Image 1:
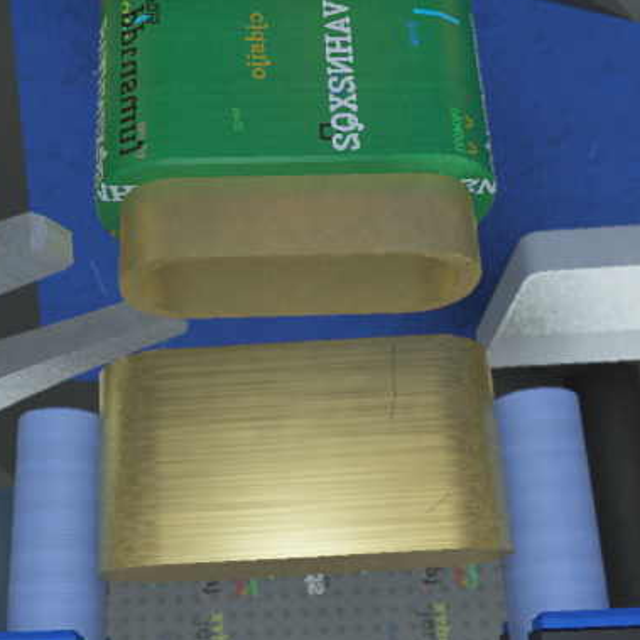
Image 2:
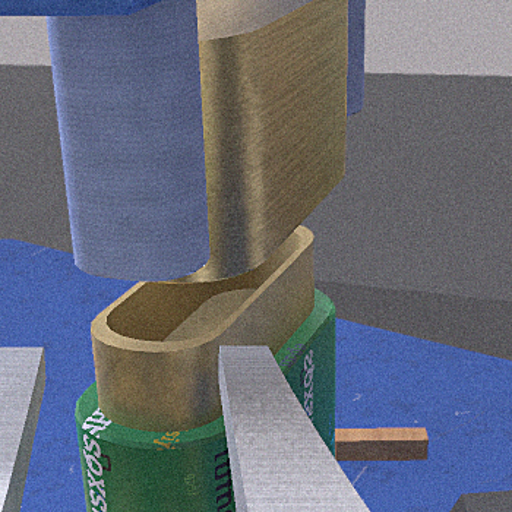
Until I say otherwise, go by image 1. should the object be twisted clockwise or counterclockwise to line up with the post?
clockwise
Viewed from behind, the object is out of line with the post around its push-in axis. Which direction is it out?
Counterclockwise
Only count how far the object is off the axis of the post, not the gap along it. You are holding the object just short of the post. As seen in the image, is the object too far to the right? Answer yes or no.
No
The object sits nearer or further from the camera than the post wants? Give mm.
Further, 4.4 mm.
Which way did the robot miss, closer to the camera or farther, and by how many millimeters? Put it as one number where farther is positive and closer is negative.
+4.4 mm
